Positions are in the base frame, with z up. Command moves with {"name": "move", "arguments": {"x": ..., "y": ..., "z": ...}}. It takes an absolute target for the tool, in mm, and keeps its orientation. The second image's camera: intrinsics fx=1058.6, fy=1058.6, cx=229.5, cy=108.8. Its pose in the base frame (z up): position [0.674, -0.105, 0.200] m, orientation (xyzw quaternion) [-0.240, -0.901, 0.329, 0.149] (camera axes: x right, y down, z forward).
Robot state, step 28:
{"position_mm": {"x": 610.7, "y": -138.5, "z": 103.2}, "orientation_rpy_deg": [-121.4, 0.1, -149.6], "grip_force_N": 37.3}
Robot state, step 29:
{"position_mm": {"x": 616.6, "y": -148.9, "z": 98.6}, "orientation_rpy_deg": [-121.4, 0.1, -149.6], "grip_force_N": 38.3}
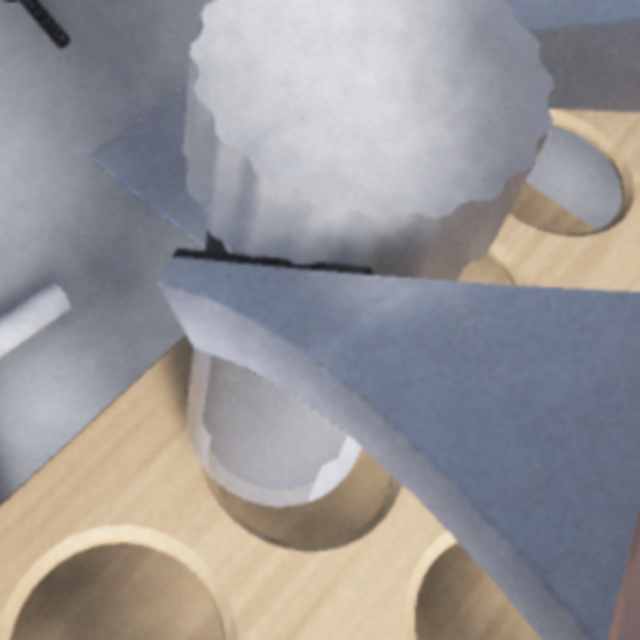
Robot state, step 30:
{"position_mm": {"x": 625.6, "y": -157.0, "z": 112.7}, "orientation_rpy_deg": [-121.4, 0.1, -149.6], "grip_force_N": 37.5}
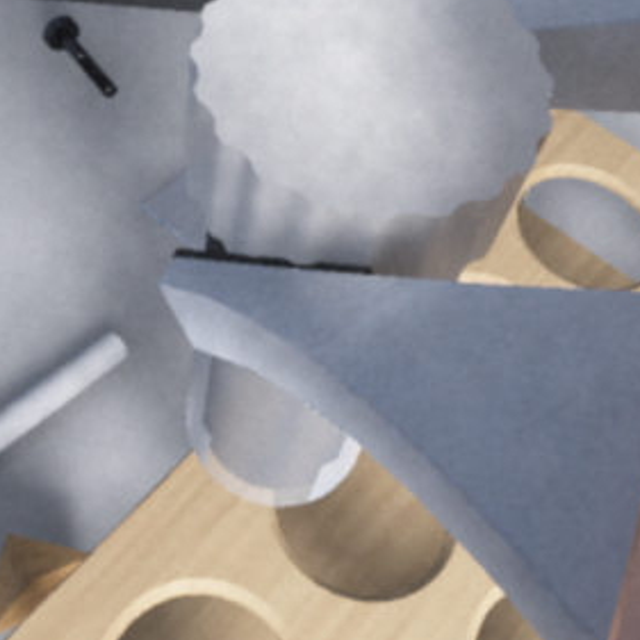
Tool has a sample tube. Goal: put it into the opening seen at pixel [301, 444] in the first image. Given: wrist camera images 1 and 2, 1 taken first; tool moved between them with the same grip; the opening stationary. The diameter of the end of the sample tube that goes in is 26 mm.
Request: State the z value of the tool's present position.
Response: 112.7
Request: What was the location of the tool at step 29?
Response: {"x": 616.6, "y": -148.9, "z": 98.6}
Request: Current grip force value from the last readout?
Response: 37.5 N
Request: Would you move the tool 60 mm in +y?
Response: {"name": "move", "arguments": {"x": 625.6, "y": -97.0, "z": 112.7}}
